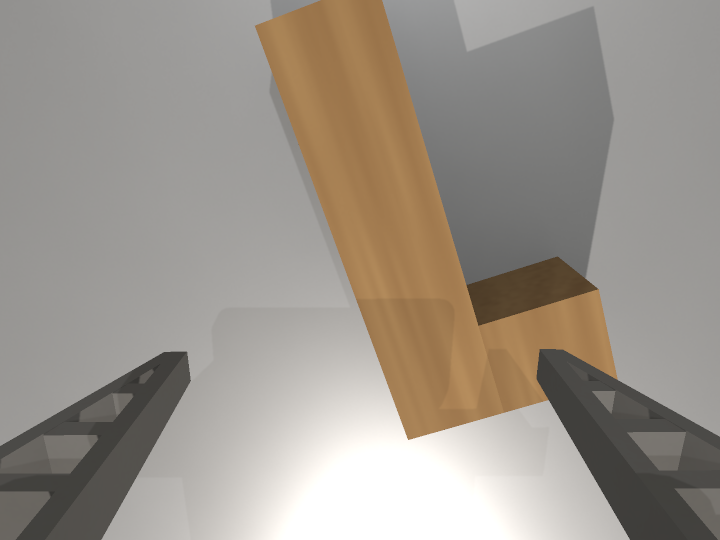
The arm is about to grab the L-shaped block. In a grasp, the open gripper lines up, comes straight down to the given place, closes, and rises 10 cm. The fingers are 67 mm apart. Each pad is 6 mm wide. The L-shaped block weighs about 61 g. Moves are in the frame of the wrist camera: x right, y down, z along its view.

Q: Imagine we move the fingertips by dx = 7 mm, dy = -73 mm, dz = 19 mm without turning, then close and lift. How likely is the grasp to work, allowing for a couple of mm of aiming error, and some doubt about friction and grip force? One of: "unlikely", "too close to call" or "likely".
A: likely

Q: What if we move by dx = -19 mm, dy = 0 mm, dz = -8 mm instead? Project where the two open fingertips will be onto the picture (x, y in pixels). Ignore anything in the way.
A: (68, 374) and (445, 372)

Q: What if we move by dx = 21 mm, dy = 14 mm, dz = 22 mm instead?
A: (310, 406) and (595, 405)
